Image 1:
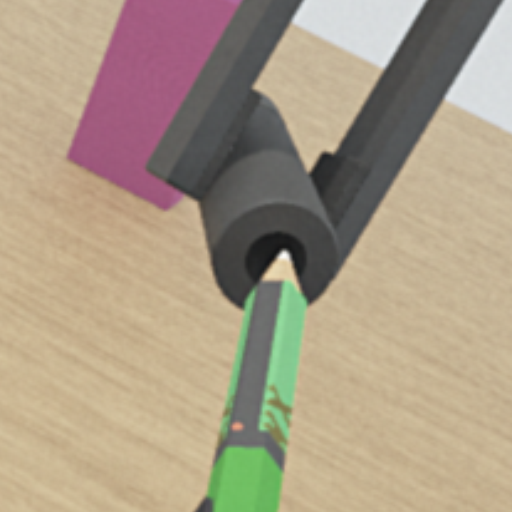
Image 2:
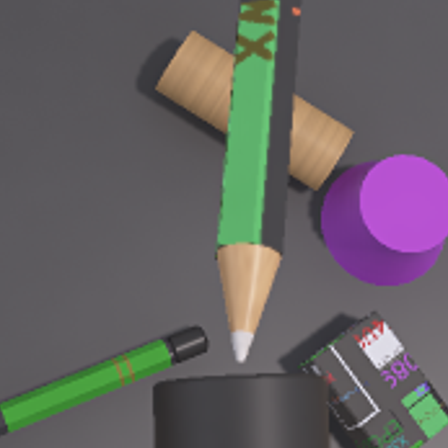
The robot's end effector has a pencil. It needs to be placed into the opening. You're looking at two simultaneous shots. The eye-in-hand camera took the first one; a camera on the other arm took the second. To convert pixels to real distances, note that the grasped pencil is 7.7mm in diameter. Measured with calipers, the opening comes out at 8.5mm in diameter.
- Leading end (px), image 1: [284, 254]
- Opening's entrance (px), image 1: [276, 260]
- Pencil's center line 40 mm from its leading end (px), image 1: [250, 451]
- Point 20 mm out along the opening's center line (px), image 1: [298, 329]
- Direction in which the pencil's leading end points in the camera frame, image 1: [0.14, -0.58, 0.80]
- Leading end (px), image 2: [239, 362]
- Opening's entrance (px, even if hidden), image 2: [239, 379]
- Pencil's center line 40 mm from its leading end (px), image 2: [268, 18]
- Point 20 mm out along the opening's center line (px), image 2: [232, 184]
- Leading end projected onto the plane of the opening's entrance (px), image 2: [240, 378]
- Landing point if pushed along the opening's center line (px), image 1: [283, 249]

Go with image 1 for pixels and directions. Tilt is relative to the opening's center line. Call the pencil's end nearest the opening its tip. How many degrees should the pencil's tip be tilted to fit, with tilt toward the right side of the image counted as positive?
-15°

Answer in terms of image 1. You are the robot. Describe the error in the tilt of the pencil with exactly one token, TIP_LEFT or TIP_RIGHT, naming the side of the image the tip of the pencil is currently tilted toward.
TIP_RIGHT

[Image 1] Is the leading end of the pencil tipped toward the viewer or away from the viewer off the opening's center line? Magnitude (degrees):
Toward, 3°

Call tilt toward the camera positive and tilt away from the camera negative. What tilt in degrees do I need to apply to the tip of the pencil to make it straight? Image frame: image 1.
-3°

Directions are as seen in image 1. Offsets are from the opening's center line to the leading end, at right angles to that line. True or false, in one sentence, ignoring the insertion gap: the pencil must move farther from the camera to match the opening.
True, it must move farther from the camera.

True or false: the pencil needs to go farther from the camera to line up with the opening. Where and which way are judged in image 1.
True
